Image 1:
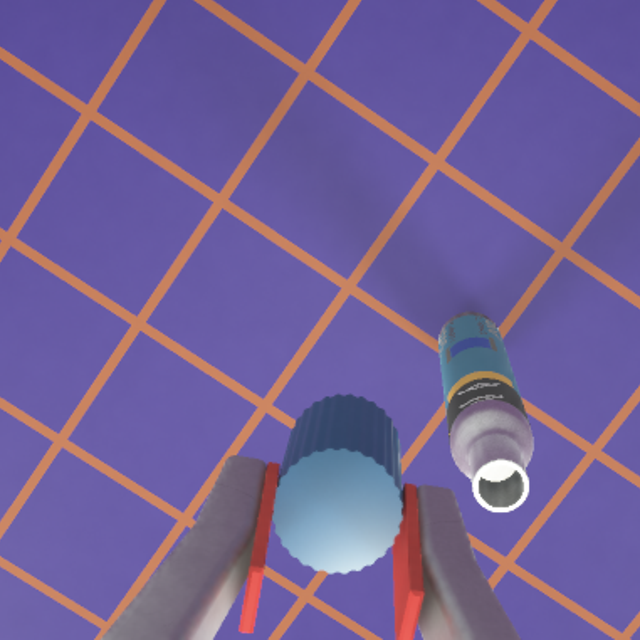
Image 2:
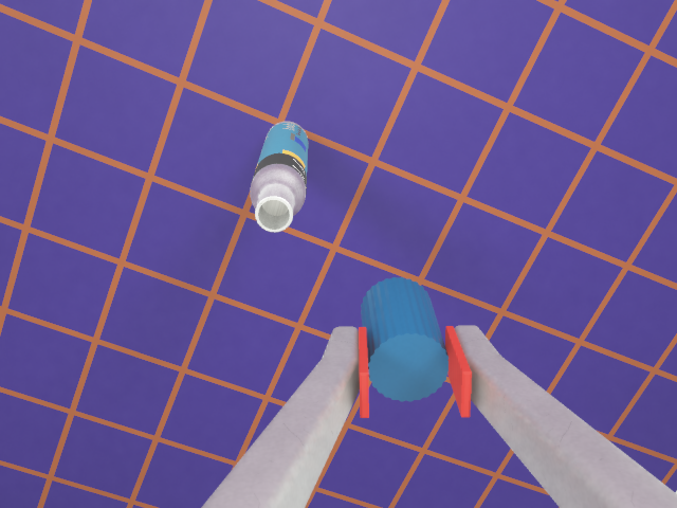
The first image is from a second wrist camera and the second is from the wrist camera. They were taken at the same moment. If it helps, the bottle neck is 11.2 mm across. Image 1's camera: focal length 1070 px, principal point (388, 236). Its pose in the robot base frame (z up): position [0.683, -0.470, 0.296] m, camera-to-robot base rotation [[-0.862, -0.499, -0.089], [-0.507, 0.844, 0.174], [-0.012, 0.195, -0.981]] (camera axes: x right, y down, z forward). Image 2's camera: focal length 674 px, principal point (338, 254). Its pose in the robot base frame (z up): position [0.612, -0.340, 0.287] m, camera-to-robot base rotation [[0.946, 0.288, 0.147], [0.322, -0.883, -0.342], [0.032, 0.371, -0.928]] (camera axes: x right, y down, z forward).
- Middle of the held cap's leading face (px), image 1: (344, 448)
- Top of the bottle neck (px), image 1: (501, 486)
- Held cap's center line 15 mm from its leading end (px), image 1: (340, 481)
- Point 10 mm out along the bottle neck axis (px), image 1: (506, 509)
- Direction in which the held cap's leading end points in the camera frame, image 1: [0.00, -0.14, 0.99]
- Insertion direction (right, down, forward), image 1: [0.01, -0.20, 0.98]
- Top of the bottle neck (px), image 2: (273, 214)
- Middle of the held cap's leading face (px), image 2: (396, 308)
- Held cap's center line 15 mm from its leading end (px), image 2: (402, 340)
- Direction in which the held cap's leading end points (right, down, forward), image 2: [-0.03, -0.43, 0.90]
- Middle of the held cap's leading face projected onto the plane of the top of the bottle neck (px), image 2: (384, 260)
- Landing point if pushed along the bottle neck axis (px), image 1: (353, 383)
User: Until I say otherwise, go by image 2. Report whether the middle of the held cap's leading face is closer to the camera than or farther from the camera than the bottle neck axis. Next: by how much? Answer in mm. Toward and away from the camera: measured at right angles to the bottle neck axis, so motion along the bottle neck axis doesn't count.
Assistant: 17 mm farther
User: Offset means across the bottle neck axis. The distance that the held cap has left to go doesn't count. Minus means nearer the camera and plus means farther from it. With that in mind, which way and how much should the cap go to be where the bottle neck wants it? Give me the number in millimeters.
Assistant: -17 mm
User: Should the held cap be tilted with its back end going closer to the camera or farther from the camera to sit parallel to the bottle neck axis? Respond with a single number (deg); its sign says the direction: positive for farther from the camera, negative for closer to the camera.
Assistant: -3
